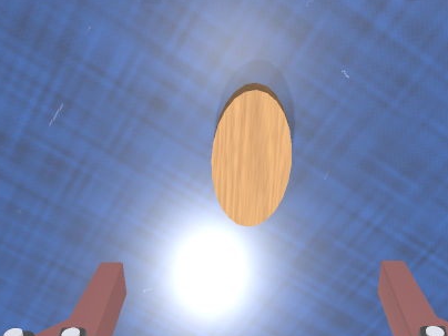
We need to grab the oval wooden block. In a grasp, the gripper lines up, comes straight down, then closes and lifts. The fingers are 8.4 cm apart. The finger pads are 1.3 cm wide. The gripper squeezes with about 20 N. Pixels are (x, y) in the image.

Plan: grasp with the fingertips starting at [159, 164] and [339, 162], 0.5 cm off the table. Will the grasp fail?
No.
